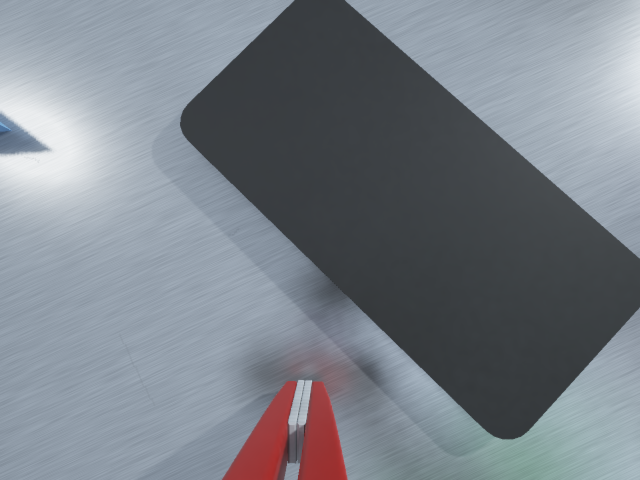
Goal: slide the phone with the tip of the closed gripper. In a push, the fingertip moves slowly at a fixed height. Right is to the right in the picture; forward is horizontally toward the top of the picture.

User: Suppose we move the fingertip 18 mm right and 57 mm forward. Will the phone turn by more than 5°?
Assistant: Yes

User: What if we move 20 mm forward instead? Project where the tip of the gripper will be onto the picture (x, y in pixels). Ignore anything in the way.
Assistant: [305, 335]

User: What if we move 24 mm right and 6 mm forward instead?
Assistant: [375, 377]

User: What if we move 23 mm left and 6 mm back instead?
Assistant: [237, 412]

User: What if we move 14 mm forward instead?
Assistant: [305, 355]
